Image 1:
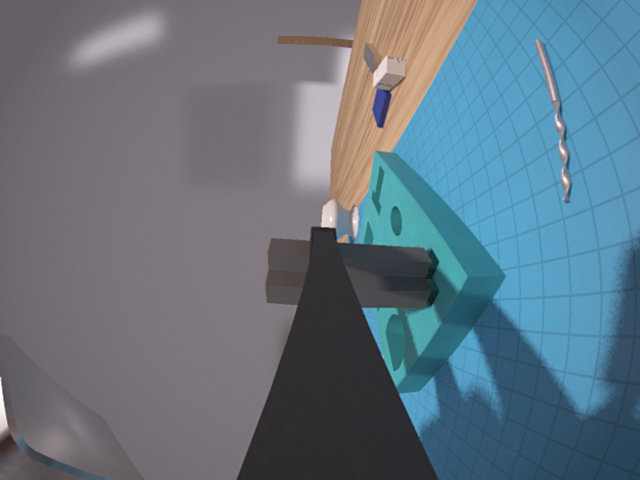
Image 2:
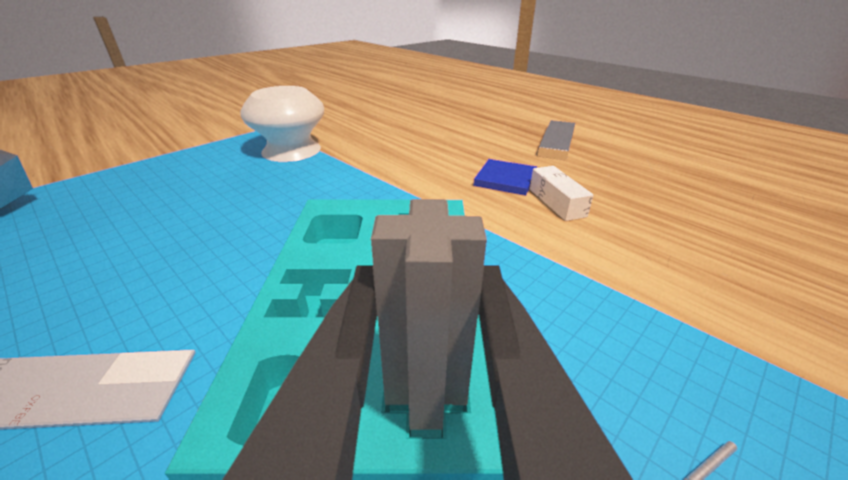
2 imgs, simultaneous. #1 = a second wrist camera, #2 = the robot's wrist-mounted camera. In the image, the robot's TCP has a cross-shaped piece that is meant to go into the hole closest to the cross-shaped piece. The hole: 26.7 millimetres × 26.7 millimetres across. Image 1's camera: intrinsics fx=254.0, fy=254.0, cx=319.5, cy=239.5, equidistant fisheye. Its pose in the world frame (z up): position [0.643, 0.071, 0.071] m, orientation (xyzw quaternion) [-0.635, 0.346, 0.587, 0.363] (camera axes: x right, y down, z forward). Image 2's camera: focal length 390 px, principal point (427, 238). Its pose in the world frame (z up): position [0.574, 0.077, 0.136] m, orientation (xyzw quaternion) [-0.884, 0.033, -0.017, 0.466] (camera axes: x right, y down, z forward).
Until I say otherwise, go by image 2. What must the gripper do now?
It's lined up and straight, so push it straight in.

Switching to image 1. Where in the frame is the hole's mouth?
(423, 278)

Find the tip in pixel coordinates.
(419, 278)

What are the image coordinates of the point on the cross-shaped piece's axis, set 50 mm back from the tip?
(305, 273)

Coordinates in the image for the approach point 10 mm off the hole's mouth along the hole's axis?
(403, 278)

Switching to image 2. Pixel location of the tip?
(426, 392)

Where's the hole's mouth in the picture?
(426, 395)

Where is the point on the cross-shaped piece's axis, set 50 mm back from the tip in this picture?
(428, 274)

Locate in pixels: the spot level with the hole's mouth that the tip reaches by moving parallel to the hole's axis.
(426, 395)

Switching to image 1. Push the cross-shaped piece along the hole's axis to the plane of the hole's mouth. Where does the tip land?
(423, 278)
